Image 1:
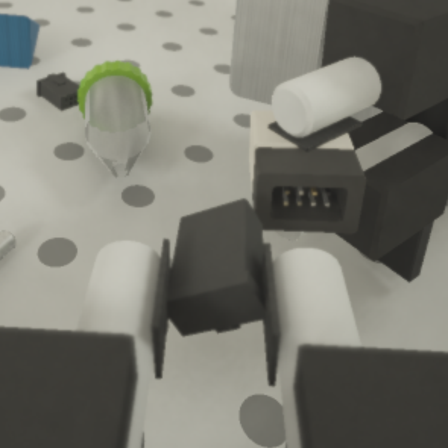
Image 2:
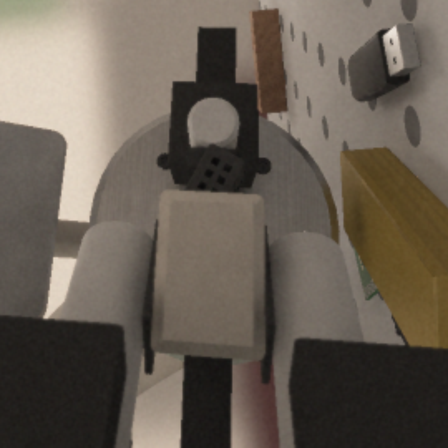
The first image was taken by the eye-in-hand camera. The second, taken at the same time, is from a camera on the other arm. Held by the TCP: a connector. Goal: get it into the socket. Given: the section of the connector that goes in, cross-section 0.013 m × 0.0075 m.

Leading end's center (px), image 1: (221, 221)
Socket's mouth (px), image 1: (308, 204)
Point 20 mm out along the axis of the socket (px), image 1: (328, 292)
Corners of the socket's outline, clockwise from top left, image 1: (272, 185), (348, 188), (343, 221), (270, 219)
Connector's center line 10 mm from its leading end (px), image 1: (217, 266)
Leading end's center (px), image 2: (211, 183)
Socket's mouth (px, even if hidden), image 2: (209, 276)
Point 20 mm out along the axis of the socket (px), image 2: (209, 280)
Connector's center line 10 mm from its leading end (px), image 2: (213, 189)
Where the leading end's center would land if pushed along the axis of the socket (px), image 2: (211, 176)
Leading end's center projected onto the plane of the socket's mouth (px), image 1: (221, 201)
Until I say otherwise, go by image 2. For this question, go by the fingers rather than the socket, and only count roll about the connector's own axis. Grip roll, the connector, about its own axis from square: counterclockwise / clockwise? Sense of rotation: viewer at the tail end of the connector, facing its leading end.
Counterclockwise
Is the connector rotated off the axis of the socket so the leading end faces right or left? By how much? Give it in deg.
Left, 2.1°
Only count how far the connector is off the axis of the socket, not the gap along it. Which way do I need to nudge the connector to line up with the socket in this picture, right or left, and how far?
Left, 1 mm
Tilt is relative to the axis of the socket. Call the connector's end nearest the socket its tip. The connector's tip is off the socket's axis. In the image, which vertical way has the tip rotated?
Down
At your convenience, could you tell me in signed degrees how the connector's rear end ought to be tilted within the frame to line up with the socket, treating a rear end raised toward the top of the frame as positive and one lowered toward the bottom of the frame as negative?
-3.4°
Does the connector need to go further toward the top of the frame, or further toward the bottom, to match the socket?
Further toward the bottom
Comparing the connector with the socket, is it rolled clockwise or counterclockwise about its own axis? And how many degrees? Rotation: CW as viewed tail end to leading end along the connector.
Counterclockwise, 26.6°
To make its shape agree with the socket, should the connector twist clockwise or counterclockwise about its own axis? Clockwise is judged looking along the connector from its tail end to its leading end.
Clockwise
